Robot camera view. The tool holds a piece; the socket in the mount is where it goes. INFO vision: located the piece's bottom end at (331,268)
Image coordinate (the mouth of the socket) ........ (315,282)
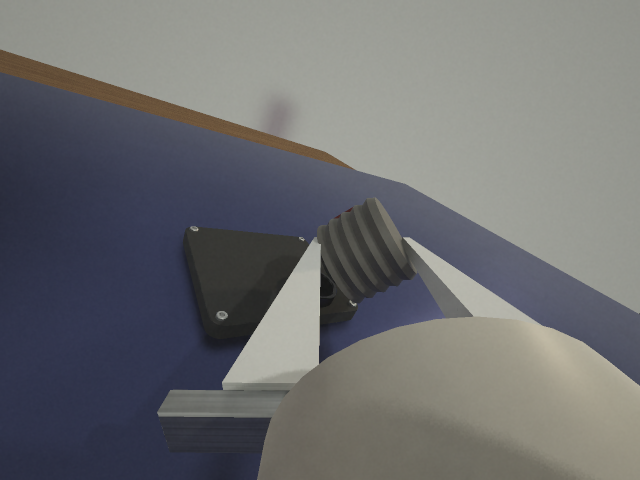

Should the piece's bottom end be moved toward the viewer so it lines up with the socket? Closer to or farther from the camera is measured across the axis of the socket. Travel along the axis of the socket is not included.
no

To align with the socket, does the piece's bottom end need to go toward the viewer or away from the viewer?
away

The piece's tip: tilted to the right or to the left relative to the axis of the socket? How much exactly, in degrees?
left, 33°

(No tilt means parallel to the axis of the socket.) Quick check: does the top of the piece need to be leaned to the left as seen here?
Yes.

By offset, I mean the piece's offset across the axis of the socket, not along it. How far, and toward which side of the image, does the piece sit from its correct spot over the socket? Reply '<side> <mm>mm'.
right 4.7mm

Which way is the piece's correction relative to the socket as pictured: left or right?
Left
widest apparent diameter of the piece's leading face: 36 px
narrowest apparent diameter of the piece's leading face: 12 px
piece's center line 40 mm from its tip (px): (392,236)
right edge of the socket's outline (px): (333,291)
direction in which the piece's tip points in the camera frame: [-0.82, 0.46, 0.33]
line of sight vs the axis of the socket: 58°
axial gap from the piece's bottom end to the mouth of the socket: 0.0180 m
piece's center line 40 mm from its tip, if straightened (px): (361,209)
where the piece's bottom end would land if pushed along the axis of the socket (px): (319,291)
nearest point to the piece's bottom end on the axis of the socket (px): (326,259)
